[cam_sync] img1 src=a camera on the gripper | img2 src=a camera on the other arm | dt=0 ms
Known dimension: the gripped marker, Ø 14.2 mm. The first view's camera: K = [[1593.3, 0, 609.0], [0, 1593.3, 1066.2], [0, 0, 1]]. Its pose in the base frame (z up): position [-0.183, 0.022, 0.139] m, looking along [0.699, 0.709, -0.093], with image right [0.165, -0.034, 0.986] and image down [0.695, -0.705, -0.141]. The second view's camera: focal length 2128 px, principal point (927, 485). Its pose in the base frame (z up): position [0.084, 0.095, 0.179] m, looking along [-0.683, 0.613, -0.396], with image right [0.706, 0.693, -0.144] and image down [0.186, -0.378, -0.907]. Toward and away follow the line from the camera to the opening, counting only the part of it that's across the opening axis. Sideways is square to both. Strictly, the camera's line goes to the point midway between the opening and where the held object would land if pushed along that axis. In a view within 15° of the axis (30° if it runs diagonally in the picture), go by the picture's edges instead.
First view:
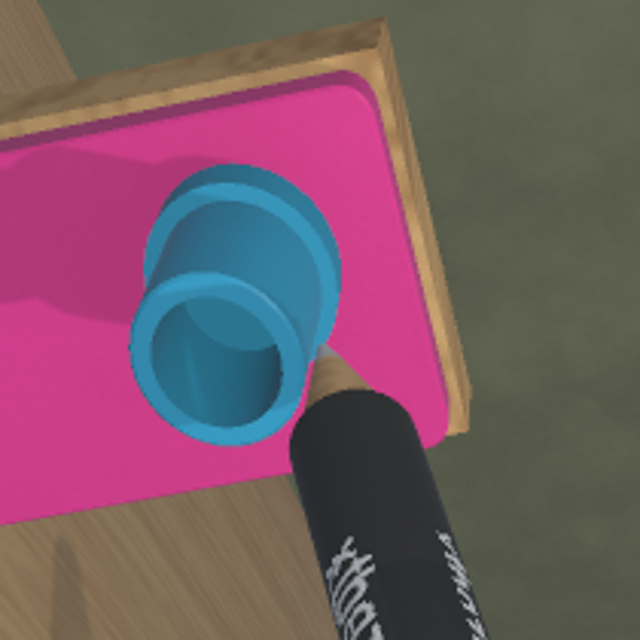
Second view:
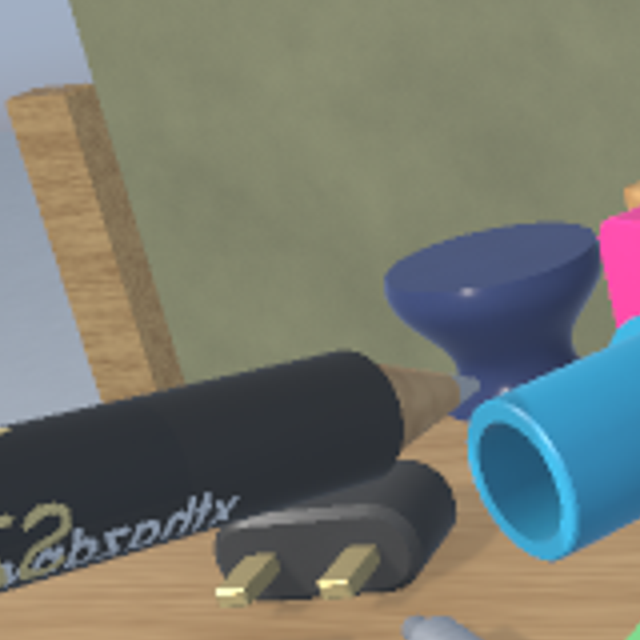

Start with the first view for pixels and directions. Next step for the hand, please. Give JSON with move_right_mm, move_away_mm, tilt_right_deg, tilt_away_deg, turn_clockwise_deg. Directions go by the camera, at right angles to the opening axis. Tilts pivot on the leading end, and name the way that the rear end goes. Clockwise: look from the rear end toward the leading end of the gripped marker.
{"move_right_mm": -10.9, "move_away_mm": 7.3, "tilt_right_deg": -17, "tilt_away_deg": -5, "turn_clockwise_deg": 0}
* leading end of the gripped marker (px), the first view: (323, 349)
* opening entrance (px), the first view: (217, 364)
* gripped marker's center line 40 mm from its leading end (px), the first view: (394, 576)
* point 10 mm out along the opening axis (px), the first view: (205, 401)
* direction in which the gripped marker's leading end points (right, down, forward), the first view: [-0.27, -0.81, 0.52]
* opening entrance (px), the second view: (519, 482)
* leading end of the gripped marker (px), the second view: (475, 384)
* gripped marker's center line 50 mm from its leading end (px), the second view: (106, 481)
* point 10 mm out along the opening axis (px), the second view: (448, 516)
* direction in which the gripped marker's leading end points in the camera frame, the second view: [0.51, -0.22, 0.83]
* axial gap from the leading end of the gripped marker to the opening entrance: 2.4 mm
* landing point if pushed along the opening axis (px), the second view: (491, 377)
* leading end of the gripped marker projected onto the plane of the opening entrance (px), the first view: (325, 340)
